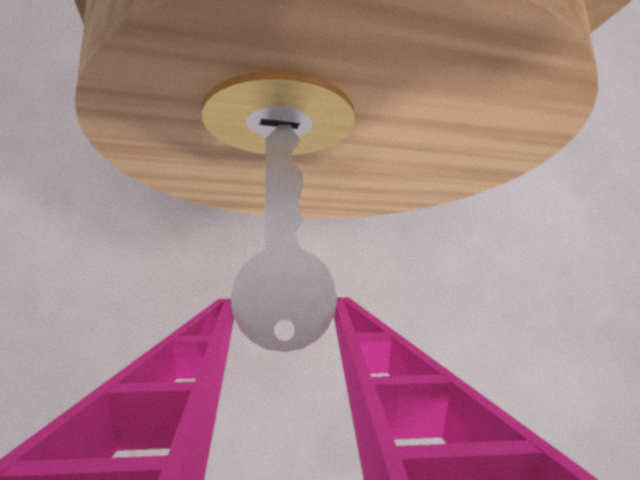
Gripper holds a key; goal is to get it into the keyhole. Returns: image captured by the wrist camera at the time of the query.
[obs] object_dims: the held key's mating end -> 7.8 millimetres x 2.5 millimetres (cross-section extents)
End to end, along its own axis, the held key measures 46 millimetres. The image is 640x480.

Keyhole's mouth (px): (279, 123)
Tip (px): (284, 127)
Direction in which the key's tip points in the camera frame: [-0.02, -0.97, 0.22]
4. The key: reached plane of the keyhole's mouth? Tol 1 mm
Yes
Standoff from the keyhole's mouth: 0.2 mm
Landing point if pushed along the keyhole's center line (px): (284, 127)
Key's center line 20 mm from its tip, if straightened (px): (284, 218)
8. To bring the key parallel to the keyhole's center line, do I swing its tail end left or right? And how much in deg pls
0°
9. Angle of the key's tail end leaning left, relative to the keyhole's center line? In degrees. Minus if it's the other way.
0
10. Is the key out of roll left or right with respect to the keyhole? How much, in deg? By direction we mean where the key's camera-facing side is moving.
10° left
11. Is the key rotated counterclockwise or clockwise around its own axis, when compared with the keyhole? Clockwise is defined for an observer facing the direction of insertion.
Counterclockwise
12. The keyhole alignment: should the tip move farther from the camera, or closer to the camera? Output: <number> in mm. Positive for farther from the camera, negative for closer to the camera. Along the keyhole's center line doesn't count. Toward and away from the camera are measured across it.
-1.4
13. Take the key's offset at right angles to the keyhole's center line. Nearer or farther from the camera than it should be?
farther
